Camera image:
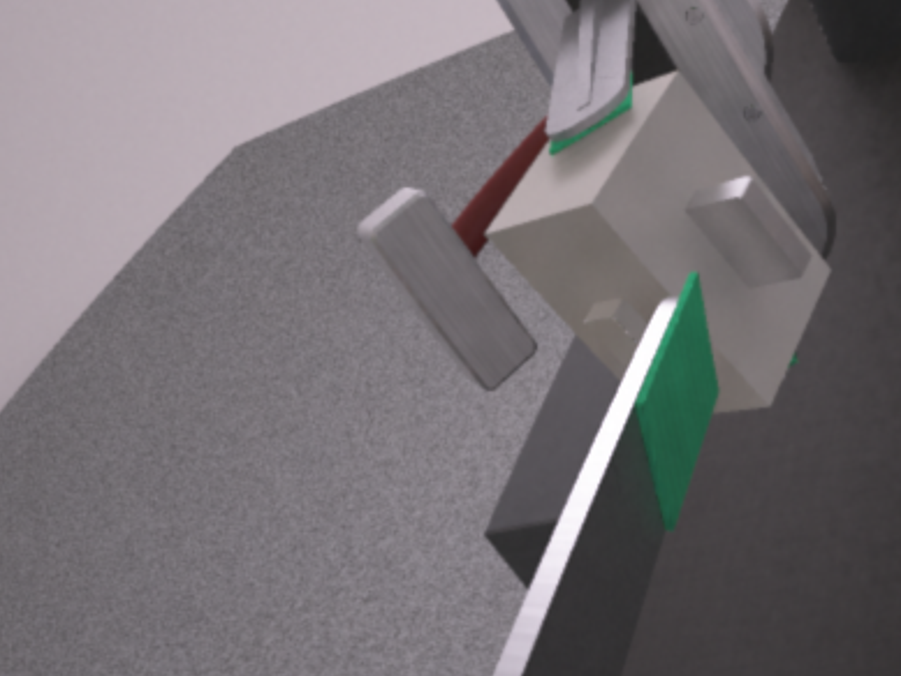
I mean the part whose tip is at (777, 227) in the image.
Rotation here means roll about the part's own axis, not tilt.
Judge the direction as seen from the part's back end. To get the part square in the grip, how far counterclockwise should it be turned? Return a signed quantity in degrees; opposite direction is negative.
8

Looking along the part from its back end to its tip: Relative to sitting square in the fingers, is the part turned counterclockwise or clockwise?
Clockwise

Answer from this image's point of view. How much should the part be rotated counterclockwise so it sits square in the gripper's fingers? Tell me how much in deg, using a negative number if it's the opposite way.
-8
